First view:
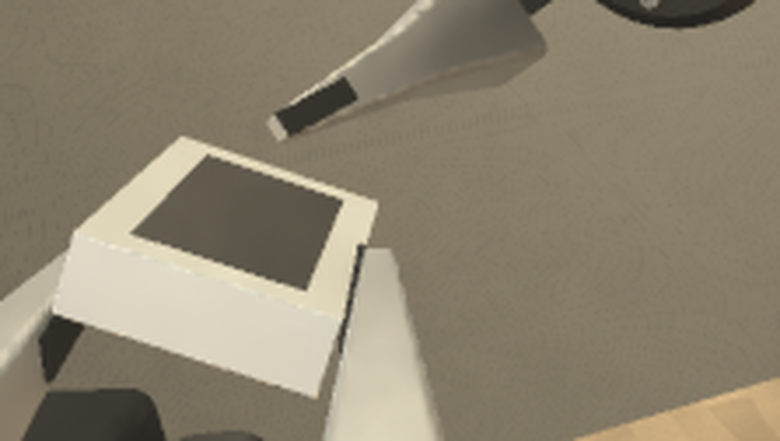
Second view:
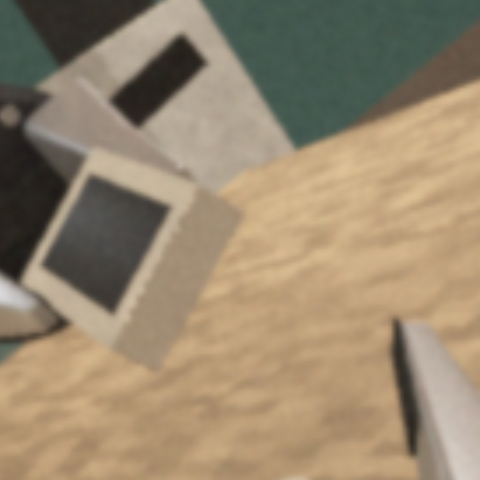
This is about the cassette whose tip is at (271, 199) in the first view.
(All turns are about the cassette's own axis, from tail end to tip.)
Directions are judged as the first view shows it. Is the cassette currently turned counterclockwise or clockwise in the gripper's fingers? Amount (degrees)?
Clockwise, 19°
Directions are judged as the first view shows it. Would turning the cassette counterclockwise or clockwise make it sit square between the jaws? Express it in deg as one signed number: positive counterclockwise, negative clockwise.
+19
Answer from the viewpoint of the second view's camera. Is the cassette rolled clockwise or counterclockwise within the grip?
Counterclockwise
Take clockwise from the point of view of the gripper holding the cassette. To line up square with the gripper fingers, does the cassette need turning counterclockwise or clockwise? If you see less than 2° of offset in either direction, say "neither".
Counterclockwise
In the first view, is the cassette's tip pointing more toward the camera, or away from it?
Away
